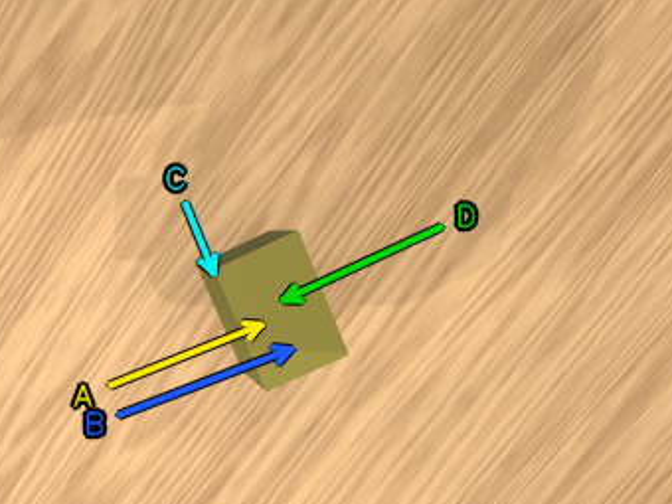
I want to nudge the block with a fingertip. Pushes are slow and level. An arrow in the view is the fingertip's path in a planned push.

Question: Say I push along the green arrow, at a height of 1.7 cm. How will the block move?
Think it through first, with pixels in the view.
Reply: The push goes from (440, 227) to (283, 299).
In the view, it goes mostly left.
The center of mass is at (268, 307).
The push's line passes through the center of mass.
Pushing left, through the center of mass, slides it with almost no turn.
Answer: It slides along with almost no turn.
